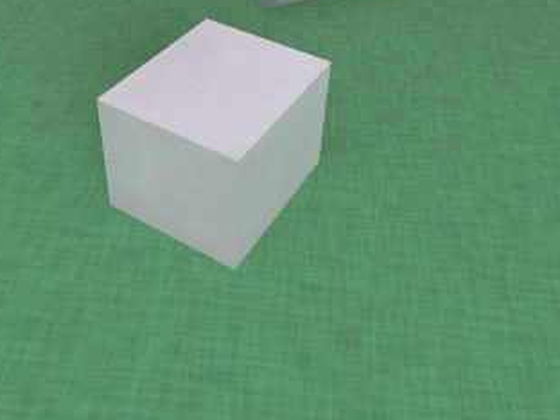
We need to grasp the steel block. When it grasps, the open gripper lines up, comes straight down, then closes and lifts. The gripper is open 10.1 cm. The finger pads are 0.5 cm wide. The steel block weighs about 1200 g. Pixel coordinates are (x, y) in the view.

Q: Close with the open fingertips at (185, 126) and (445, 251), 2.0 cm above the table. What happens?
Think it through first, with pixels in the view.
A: Way in: a finger hits the steel block at (171, 66).
Answer: A finger hits the steel block on the way in.
